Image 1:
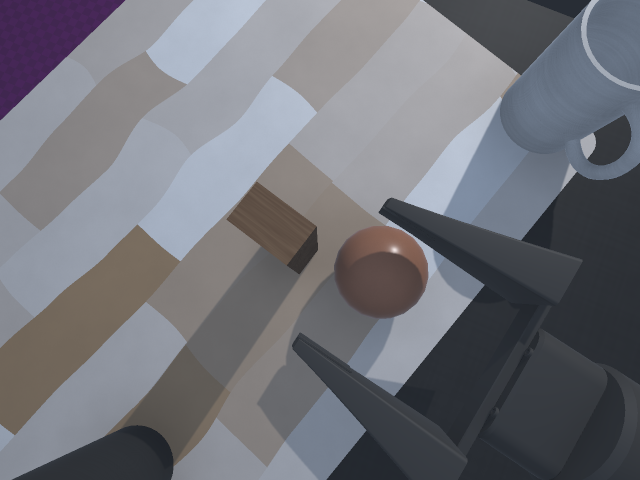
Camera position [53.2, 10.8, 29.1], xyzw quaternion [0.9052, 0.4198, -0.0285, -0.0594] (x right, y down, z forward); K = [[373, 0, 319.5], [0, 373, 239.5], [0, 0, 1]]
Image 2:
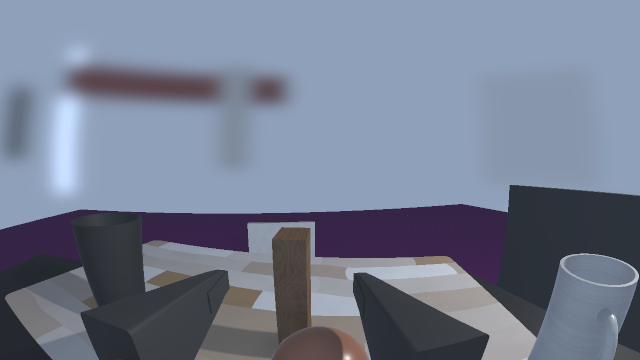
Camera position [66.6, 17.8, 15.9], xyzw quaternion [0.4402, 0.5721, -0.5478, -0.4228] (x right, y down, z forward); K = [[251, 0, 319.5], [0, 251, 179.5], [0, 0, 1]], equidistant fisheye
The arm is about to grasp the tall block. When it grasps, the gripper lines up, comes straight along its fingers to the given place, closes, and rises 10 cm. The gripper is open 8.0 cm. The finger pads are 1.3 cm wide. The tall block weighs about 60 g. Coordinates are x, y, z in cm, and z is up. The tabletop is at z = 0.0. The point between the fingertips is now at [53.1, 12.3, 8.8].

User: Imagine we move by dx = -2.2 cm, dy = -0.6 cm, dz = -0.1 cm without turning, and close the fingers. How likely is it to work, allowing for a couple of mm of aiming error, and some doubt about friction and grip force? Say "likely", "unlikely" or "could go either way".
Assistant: could go either way
